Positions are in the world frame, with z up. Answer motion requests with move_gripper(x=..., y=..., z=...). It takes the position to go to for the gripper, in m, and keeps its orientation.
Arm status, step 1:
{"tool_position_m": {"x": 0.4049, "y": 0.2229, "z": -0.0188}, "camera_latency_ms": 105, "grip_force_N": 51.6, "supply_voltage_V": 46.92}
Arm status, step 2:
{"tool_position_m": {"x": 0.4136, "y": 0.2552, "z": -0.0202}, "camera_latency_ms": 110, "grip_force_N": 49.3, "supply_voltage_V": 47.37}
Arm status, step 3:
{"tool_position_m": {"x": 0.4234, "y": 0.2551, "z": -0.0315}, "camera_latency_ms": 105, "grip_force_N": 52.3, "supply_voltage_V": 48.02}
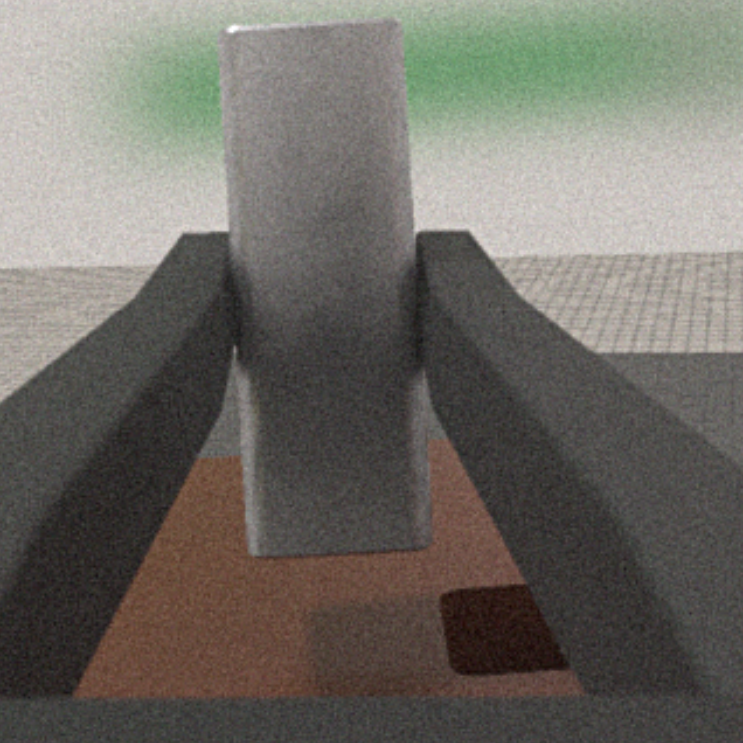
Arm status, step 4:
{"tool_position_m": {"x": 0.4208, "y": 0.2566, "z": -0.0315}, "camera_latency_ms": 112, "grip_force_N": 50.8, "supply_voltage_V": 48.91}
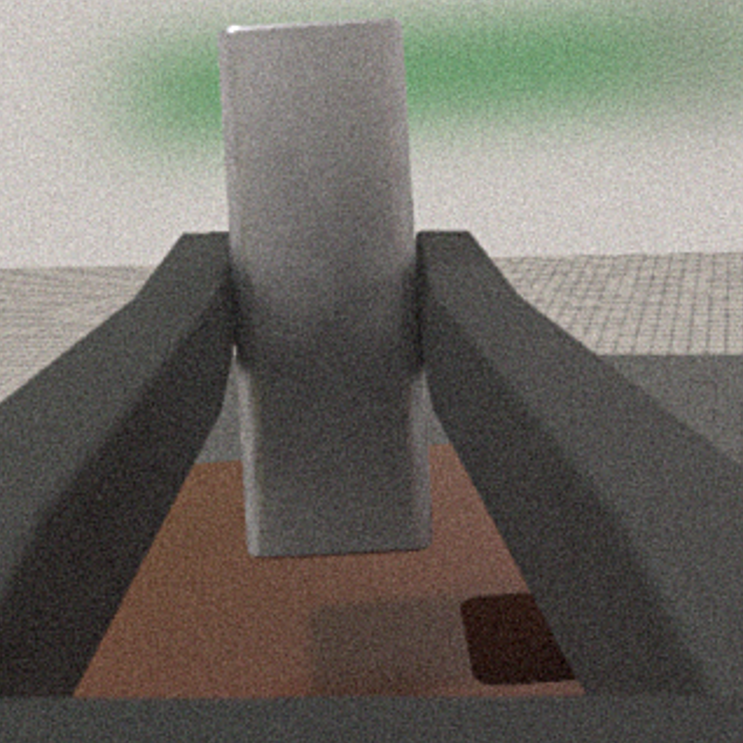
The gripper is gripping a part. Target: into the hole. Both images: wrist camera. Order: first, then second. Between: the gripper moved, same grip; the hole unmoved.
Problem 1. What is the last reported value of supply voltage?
48.91 V

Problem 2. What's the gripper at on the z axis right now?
-0.0315 m
